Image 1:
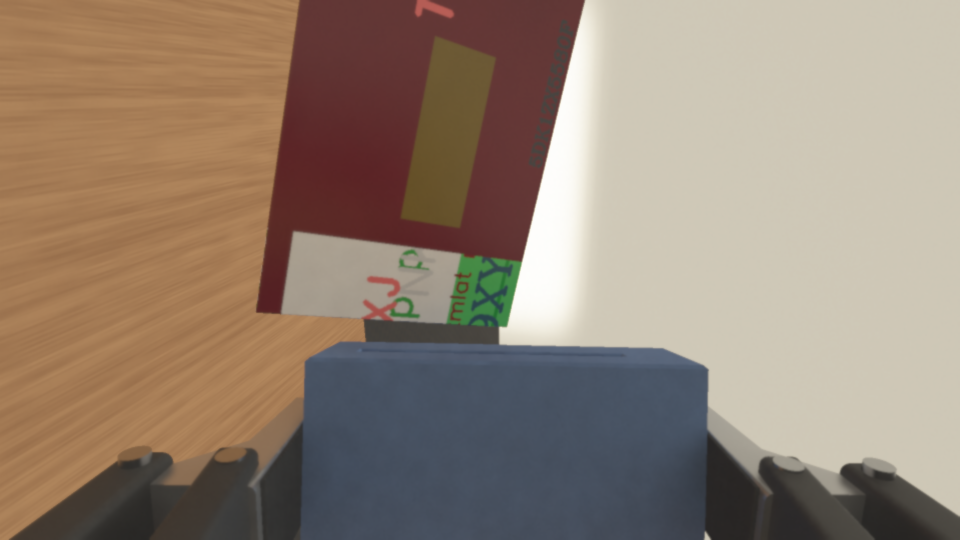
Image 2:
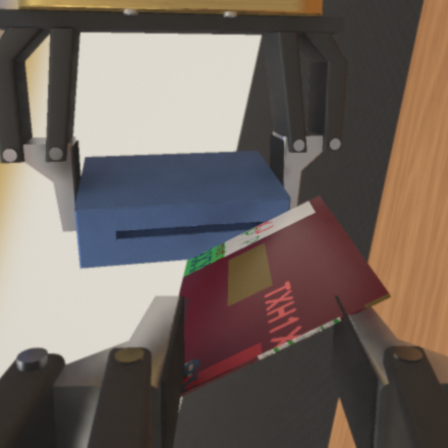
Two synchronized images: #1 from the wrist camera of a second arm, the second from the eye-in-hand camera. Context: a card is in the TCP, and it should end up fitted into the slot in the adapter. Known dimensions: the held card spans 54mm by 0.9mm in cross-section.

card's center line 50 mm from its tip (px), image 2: [260, 283]
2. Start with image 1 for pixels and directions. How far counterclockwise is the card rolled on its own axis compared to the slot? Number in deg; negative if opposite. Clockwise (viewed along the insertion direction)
27
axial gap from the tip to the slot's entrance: 6.6 mm
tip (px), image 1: [396, 320]
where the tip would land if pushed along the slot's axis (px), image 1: [395, 352]
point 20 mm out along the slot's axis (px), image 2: [202, 257]
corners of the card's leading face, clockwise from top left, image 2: [190, 258], [315, 197], [316, 199], [191, 260]
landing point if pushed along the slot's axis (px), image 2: [249, 221]
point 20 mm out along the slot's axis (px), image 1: [494, 259]
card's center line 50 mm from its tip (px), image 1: [444, 74]
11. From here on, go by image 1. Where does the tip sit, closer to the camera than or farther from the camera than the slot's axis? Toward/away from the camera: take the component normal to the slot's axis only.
closer
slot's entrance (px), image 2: [195, 230]
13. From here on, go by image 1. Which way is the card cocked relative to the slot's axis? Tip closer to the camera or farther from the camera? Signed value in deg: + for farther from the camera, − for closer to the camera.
12
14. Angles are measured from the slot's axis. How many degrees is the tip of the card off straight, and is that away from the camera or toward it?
12°, away from the camera
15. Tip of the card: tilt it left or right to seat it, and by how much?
Right by 10°
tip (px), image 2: [253, 229]
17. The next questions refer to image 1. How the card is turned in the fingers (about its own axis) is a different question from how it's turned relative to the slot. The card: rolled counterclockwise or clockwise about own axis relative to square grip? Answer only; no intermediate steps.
counterclockwise
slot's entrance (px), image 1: [492, 352]
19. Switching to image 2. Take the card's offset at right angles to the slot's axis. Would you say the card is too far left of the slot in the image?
No
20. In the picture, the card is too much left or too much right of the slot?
Too much right
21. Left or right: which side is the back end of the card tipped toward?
Left
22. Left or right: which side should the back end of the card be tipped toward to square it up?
Right
